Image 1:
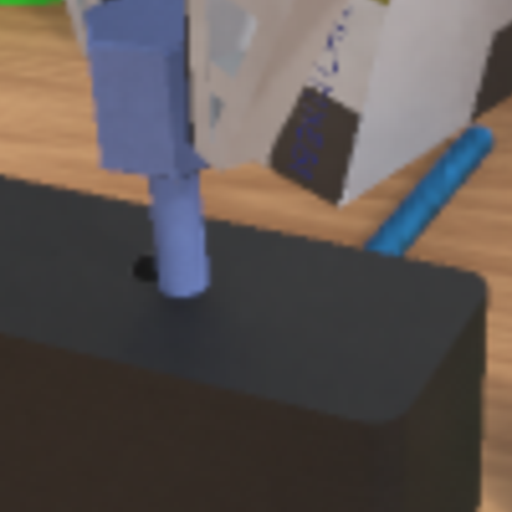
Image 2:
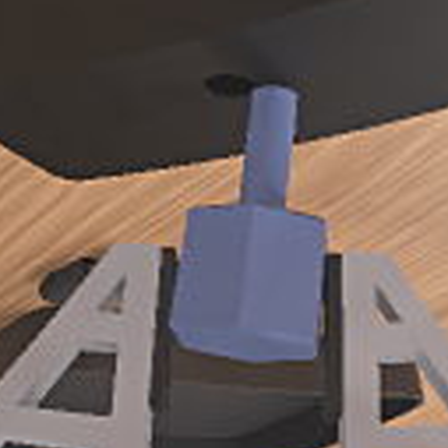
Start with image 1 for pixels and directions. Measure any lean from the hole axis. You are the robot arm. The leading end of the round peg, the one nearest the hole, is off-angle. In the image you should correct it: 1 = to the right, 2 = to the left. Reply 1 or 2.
2

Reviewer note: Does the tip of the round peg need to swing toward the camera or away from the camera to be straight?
The tip needs to swing 2° away from the camera.

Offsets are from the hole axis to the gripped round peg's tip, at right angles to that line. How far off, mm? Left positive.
-2.4 mm

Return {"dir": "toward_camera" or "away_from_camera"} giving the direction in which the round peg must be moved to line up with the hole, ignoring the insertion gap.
{"dir": "away_from_camera"}
